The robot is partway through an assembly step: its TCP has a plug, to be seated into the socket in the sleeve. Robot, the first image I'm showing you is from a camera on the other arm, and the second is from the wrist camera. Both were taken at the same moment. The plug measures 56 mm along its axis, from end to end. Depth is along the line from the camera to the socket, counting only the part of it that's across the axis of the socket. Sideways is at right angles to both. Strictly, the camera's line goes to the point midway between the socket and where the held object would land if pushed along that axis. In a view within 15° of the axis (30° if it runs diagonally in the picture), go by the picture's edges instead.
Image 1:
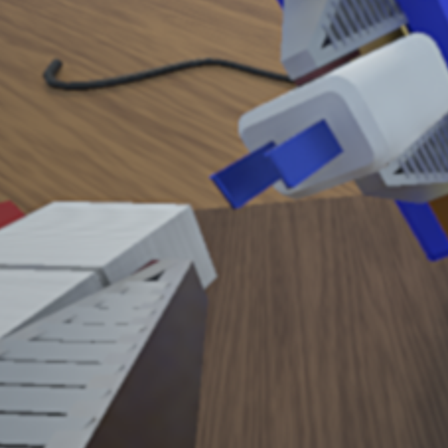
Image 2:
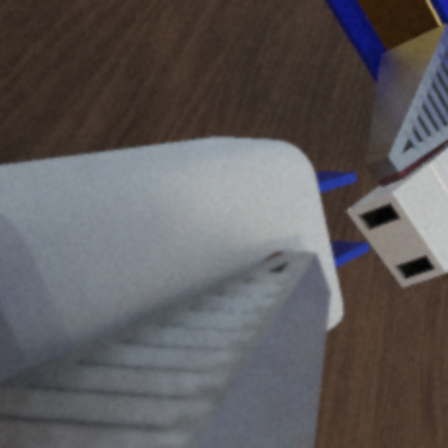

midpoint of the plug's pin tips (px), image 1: [249, 182]
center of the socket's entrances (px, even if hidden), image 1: [138, 240]
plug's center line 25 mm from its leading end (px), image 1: [331, 130]
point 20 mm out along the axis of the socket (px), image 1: [213, 188]
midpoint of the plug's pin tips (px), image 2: [347, 211]
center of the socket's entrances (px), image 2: [397, 242]
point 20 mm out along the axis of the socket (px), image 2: [346, 292]
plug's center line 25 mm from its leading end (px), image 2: [238, 252]
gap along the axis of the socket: 12 mm
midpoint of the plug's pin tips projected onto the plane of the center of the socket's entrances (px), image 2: [380, 186]
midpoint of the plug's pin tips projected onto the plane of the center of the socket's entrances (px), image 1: [207, 214]

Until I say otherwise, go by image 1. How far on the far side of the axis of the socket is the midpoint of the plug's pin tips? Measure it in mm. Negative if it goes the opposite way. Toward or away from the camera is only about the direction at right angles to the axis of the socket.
-12

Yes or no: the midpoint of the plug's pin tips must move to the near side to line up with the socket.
no

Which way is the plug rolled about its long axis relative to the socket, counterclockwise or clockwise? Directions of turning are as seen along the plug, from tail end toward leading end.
clockwise

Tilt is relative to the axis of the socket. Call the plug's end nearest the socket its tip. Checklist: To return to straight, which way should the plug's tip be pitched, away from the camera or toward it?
The tip should be pitched 10° toward the camera.

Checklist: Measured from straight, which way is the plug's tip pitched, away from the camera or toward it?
The tip is pitched 10° away from the camera.
